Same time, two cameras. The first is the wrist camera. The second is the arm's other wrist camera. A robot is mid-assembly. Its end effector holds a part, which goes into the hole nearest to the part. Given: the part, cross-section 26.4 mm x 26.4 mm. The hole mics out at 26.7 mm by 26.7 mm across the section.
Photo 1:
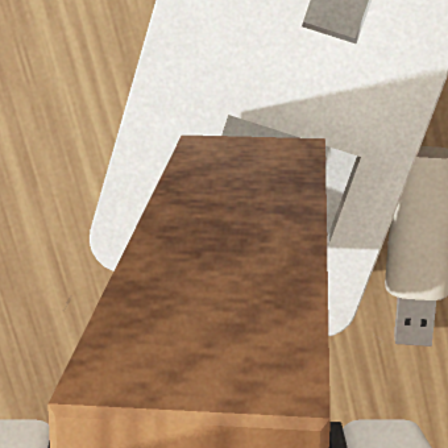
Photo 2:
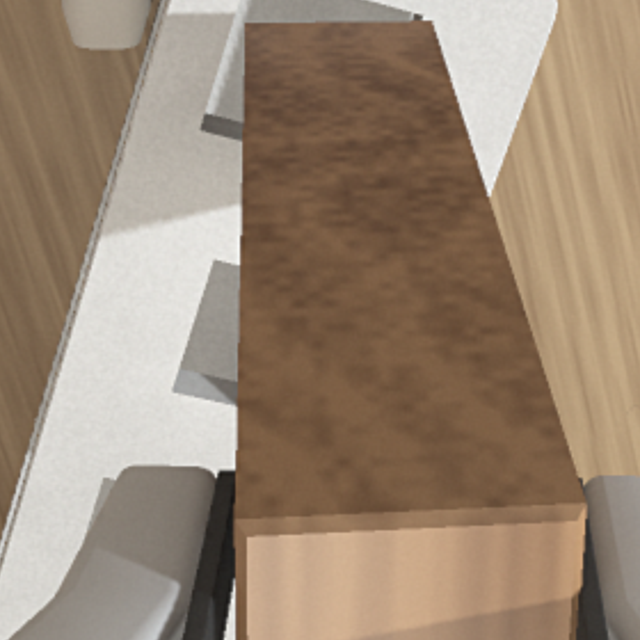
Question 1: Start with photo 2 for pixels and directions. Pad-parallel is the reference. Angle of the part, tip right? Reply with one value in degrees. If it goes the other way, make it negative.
-6
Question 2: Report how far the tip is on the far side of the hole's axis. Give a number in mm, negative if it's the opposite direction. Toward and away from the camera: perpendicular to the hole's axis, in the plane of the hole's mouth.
2.0
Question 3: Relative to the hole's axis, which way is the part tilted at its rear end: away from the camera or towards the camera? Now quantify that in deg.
0°
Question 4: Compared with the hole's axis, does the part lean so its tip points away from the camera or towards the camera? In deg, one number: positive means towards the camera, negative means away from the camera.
0
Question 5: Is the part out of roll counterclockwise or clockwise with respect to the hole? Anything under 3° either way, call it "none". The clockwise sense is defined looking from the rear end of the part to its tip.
counterclockwise
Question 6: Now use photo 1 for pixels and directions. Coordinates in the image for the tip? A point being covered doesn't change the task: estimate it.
[252, 204]
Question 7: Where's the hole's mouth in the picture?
[272, 198]
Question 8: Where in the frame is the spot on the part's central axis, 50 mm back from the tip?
[231, 307]
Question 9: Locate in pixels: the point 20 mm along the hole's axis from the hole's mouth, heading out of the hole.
[268, 232]
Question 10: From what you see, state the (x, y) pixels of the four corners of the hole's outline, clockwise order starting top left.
[228, 114], [361, 157], [316, 280], [188, 239]
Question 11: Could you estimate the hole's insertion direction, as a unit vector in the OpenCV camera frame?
[0.11, -0.31, 0.95]
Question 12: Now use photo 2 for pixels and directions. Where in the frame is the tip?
[338, 106]
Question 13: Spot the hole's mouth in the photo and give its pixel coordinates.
[311, 73]
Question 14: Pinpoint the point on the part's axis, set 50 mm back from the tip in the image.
[361, 283]
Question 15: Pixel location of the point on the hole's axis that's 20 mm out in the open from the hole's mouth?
[316, 128]
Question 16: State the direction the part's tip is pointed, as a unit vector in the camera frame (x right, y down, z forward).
[-0.10, -0.29, 0.95]
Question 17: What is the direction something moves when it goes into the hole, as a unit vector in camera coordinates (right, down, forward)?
[-0.10, -0.29, 0.95]
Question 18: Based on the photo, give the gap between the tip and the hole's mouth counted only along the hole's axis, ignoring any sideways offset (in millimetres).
8.7 mm
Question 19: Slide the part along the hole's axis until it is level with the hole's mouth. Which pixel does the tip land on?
[335, 82]
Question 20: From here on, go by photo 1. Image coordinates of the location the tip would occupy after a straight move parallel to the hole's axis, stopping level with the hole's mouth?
[254, 190]
